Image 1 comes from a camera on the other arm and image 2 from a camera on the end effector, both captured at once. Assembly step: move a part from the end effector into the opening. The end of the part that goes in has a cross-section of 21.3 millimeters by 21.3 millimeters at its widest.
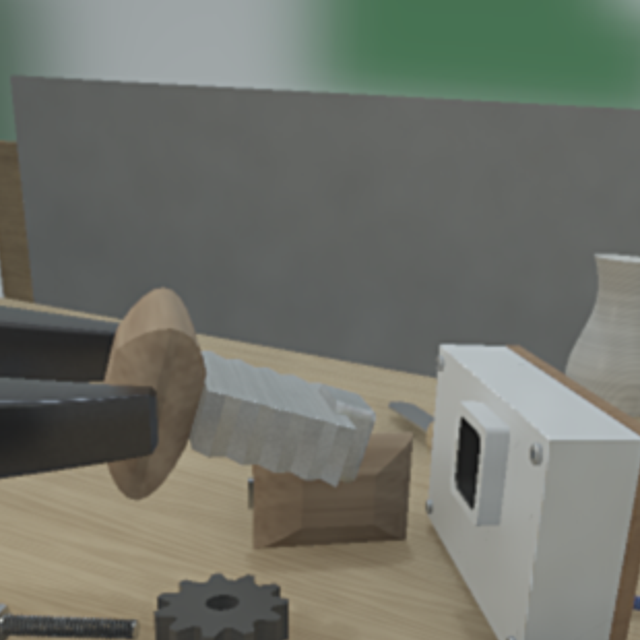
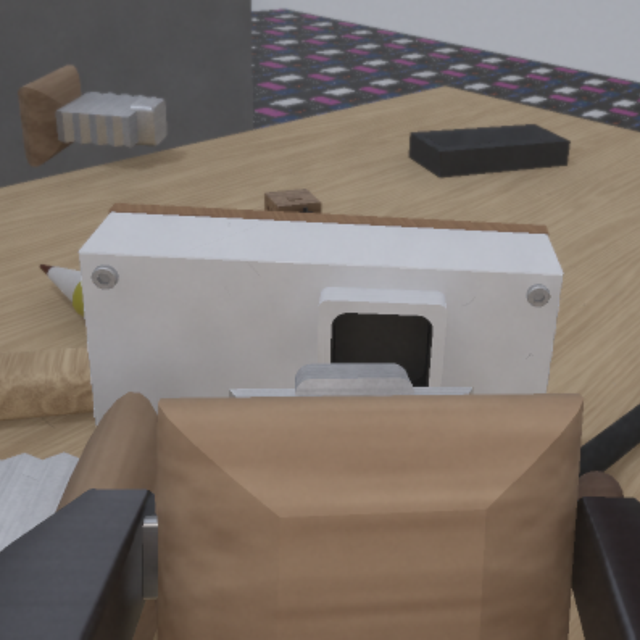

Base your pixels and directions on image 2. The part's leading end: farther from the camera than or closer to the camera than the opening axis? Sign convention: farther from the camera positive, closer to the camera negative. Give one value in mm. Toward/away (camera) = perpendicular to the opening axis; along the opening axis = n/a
-5.2

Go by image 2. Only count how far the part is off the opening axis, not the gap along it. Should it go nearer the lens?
No

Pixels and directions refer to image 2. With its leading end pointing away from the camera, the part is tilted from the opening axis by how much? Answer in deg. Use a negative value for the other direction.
16

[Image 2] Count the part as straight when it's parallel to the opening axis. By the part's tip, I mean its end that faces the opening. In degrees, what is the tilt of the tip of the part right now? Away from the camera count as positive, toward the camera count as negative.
+16°

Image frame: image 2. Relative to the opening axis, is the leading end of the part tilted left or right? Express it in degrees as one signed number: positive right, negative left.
-5

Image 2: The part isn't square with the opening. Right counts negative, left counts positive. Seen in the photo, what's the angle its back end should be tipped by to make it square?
5°

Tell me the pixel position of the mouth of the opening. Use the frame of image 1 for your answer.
(467, 462)

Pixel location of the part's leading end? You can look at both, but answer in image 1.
(356, 438)

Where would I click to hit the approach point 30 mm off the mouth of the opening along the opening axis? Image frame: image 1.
(362, 462)

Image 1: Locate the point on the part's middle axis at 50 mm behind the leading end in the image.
(172, 390)

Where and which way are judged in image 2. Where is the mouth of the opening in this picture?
(380, 358)

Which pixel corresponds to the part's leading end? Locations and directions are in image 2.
(350, 415)

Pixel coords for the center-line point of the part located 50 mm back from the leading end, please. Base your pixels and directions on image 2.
(372, 529)

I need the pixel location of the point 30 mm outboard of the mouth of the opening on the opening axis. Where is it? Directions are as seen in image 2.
(378, 435)

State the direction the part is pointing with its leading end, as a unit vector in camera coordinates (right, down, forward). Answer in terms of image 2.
[-0.20, -0.13, 0.97]

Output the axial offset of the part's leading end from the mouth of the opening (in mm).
31.2 mm

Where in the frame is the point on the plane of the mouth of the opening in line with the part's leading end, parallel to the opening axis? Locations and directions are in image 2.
(356, 337)

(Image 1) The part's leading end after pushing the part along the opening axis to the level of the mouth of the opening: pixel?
(463, 438)

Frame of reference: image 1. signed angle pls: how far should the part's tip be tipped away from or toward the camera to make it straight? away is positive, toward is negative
-11°

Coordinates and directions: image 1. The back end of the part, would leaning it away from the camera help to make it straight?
Yes
